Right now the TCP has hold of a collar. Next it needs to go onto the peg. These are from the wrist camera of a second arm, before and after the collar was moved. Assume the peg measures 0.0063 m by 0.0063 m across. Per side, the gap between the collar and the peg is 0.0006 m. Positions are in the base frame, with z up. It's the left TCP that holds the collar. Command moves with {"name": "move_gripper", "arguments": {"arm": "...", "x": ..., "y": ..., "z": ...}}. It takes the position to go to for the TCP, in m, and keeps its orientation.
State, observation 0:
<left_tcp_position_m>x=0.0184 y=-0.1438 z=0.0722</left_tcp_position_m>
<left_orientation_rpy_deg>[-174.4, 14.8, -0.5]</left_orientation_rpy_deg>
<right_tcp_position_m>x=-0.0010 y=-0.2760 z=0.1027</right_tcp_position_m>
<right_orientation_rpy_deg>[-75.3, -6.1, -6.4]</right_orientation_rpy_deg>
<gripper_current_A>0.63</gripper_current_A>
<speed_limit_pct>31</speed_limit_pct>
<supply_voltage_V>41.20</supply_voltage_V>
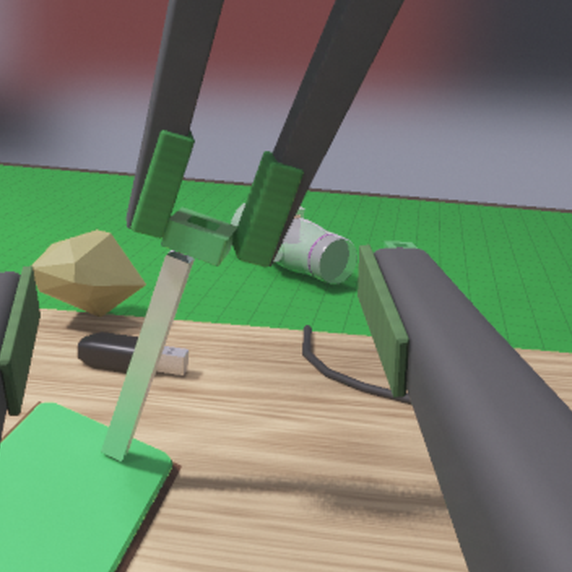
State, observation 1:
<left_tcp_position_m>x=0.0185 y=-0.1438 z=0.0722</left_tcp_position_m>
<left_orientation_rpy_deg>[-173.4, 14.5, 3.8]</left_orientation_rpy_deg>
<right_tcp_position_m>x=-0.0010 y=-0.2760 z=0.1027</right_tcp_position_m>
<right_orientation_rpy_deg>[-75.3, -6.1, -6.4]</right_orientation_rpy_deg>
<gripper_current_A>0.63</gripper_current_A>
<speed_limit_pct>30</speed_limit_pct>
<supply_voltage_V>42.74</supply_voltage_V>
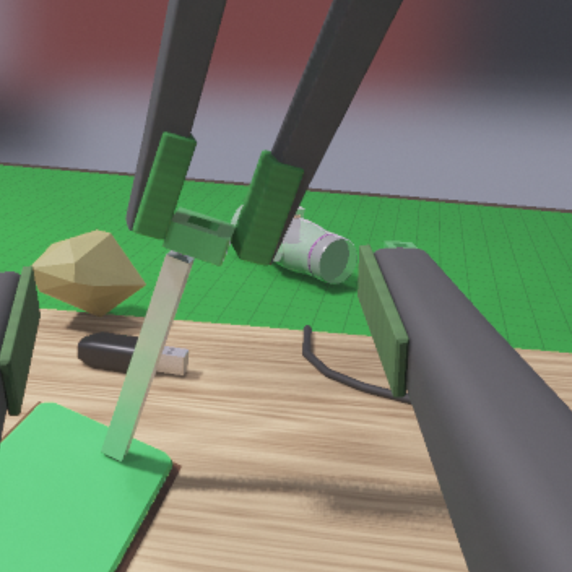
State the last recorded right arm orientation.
[-75.3, -6.1, -6.4]
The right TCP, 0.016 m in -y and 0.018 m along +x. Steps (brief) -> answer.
Now at x=-0.0010 y=-0.2760 z=0.1027
Move by x=0.0180 y=-0.0160 z=0.0000
x: -0.0010 + 0.0180 = 0.0170
y: -0.2760 - 0.0160 = -0.2920
z: 0.1027 + 0.0000 = 0.1027
Answer: {"name": "move_gripper", "arguments": {"arm": "right", "x": 0.0170, "y": -0.2920, "z": 0.1027}}
